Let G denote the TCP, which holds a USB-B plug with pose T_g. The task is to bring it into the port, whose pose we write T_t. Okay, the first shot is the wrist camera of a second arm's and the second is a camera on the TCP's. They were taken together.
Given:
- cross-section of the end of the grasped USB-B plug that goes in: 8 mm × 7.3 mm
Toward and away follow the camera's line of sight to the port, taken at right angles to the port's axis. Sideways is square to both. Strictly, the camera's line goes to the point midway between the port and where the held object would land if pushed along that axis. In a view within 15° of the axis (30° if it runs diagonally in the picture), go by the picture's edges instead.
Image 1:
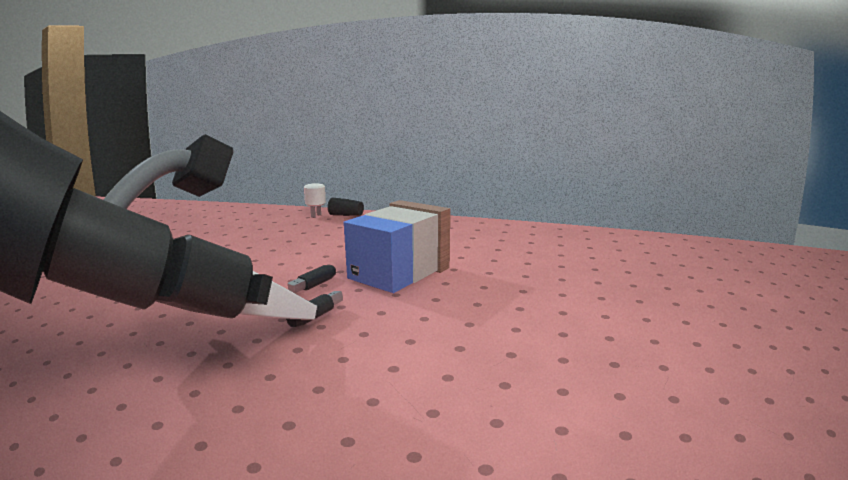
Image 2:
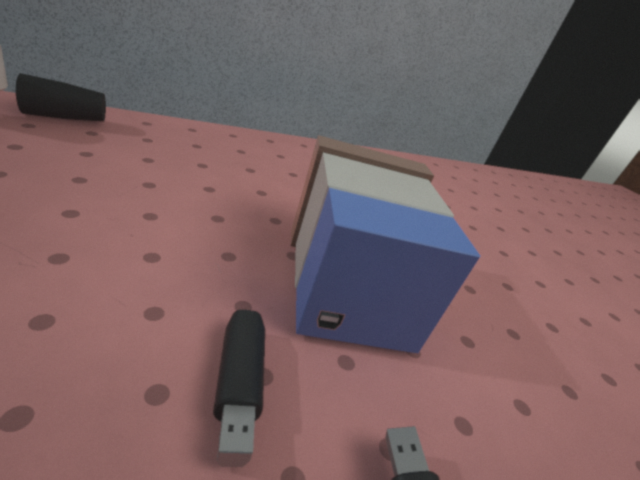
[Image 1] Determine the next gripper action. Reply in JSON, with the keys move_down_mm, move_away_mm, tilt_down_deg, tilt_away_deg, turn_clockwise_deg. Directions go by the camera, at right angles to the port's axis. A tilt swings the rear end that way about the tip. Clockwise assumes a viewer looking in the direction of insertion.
{"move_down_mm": -12.2, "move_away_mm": 14.6, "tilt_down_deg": -2, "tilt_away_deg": 2, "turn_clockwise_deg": 16}
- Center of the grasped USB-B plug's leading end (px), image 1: x=339, y=295
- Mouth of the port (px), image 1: x=354, y=270
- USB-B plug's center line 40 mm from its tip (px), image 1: x=297, y=317
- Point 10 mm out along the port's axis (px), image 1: x=346, y=274
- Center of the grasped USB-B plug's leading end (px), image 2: x=399, y=433
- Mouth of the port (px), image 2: x=329, y=320
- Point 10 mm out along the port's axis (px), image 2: x=331, y=343
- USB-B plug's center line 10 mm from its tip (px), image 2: x=409, y=472
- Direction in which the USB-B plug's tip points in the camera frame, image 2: [-0.09, -0.56, 0.82]
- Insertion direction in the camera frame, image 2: [-0.04, -0.55, 0.83]
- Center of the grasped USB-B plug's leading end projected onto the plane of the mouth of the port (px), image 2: x=376, y=334
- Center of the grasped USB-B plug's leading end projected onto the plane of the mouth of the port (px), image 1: x=372, y=279
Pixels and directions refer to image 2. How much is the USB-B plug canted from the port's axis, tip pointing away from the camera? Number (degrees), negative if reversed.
-1
